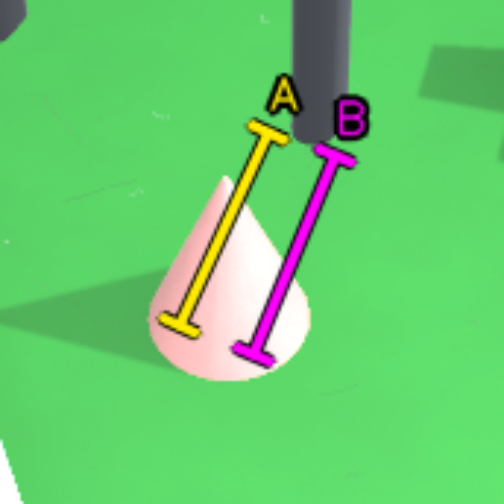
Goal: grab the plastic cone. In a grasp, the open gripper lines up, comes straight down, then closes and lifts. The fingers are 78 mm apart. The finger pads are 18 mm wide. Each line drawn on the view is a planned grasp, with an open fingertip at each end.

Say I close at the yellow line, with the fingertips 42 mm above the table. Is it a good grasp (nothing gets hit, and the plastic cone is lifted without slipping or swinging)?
Yes
